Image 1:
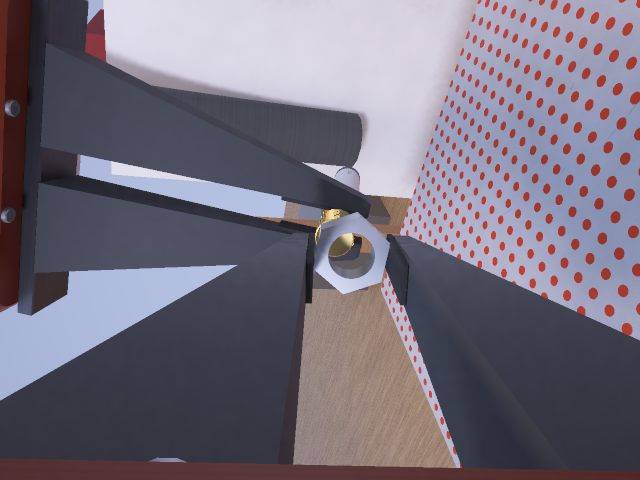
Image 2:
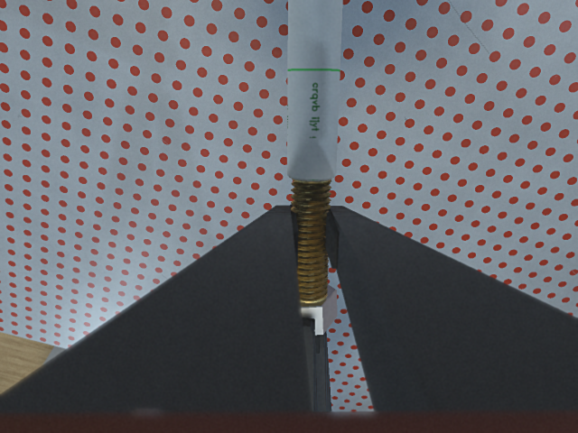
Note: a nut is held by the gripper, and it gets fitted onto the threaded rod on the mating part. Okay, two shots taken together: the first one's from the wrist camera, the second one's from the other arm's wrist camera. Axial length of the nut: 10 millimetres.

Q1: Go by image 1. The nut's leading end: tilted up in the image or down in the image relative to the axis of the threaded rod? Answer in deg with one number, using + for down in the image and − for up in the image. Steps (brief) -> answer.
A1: Leading end at (349, 248)
10 mm back along its center line: (351, 256)
If it were straight, that would be at (348, 257)
The difference has a component of 1.9 px up in the image
At about 3.5 px/mm, that's 1.9 / 3.5 = 0.5 mm
Its back end leans asin(0.5 / 10) = 3° that way, so its leading end points down in the image
Final answer: 3
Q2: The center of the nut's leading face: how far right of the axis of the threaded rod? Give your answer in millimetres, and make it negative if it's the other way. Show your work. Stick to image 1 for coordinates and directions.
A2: Leading end at (349, 248), threaded rod at (334, 238)
Gap along the axis ≈ 1.1 mm
Pushed straight on, it lands at (349, 247)
Its miss has a component of 15.2 px right
Scale that way ≈ 3.38 px/mm
Offset = 15.2 / 3.38 = 4.5 mm
Final answer: 4.5
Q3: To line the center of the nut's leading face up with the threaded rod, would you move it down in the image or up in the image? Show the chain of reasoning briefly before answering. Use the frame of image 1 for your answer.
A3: Leading end at (349, 248), threaded rod at (334, 238)
Gap along the axis ≈ 1.1 mm
Pushed straight on, it lands at (349, 247)
Its miss has a component of 8.7 px down in the image
Scale that way ≈ 3.27 px/mm
Offset = 8.7 / 3.27 = 2.7 mm
Final answer: Up
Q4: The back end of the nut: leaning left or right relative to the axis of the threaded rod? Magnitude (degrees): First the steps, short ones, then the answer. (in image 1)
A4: Leading end at (349, 248)
10 mm back along its center line: (351, 256)
If it were straight, that would be at (348, 257)
The difference has a component of 3.0 px right
At about 3.65 px/mm, that's 3.0 / 3.65 = 0.8 mm
Its back end leans asin(0.8 / 10) = 5° that way, so its leading end points left
Final answer: 5 degrees right
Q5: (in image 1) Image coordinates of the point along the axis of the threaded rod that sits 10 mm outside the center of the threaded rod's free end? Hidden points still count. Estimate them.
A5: (332, 247)
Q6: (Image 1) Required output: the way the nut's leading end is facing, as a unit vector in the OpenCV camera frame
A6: [0.00, -0.19, 0.98]
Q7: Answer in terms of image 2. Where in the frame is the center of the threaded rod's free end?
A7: (308, 295)
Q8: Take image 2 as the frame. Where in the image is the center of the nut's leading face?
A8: (302, 291)
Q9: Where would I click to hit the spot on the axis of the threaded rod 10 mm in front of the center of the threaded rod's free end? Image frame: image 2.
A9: (308, 323)
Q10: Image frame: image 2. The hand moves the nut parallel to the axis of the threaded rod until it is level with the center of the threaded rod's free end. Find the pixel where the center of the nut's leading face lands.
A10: (302, 288)
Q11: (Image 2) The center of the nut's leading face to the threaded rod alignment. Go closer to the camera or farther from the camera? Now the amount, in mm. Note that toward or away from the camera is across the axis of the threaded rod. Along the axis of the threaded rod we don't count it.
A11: 4.8 mm closer
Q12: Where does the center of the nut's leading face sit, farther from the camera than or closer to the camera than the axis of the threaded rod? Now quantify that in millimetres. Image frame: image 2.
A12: 4.8 mm farther
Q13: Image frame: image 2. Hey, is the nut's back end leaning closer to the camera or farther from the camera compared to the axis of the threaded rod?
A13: Farther
